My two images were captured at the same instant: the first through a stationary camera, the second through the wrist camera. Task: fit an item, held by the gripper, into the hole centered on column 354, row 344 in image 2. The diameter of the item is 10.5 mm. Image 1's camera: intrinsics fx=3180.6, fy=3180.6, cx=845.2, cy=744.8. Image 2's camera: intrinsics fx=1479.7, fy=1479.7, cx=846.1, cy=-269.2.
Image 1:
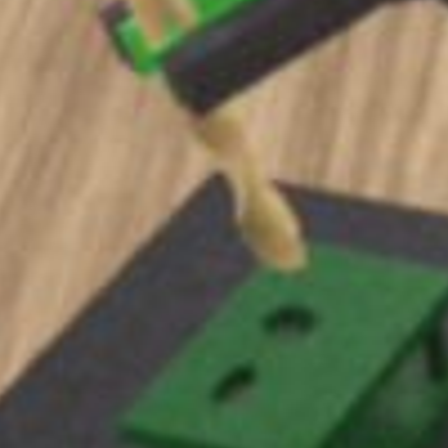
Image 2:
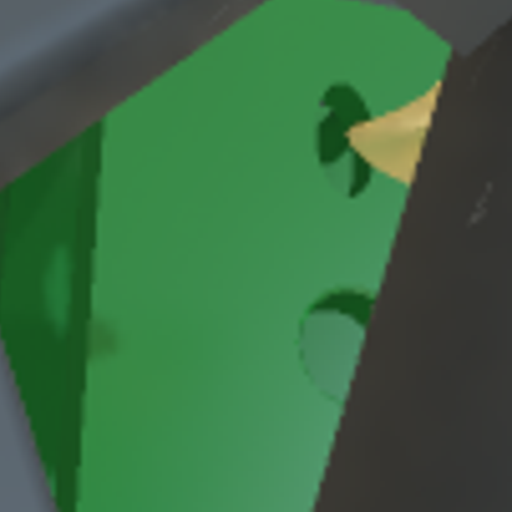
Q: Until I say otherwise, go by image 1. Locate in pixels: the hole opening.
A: (290, 320)
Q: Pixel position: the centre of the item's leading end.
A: (284, 260)
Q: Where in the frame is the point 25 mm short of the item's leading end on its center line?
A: (234, 159)
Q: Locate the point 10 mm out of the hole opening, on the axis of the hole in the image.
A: (281, 279)
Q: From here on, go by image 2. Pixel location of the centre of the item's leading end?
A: (393, 156)
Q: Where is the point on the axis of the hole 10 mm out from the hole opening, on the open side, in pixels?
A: (407, 301)
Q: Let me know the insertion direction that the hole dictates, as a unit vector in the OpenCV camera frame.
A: [-0.66, 0.60, 0.45]
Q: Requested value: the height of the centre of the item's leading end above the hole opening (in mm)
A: 22 mm
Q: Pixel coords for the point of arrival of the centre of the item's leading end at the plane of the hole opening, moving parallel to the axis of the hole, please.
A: (280, 258)
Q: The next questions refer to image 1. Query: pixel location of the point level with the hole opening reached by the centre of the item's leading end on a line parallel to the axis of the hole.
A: (303, 350)
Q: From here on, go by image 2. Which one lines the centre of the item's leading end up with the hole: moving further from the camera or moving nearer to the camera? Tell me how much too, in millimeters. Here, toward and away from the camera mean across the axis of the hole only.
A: 0 mm
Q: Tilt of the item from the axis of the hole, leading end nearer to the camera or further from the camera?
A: nearer
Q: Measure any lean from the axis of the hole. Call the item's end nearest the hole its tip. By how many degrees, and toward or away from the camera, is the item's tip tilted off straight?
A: 12 degrees, toward the camera.
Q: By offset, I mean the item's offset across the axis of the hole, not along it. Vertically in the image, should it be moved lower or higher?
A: Lower
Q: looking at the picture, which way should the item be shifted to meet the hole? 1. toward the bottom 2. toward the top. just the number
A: 1
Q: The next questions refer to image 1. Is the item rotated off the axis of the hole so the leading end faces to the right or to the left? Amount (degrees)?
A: right, 12°
